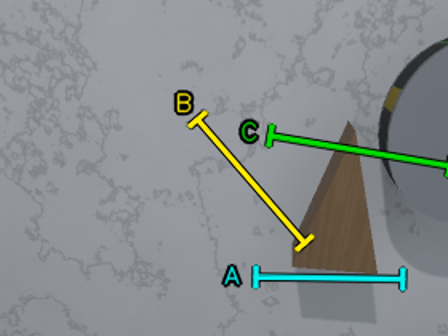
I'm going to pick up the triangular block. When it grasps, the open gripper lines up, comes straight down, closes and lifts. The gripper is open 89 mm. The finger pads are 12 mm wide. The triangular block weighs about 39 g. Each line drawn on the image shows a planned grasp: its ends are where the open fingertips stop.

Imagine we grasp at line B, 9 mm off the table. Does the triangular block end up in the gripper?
No.
